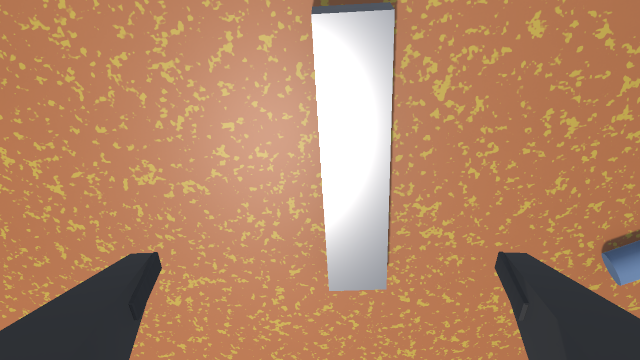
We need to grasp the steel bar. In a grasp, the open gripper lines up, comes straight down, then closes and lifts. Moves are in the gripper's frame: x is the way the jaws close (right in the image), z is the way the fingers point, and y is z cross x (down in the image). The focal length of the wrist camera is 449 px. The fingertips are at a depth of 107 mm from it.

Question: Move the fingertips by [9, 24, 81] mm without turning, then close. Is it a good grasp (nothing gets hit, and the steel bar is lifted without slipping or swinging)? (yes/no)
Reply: yes

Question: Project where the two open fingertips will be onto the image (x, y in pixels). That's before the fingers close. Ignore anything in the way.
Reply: [252, 172] and [443, 171]

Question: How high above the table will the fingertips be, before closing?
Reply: 6 mm
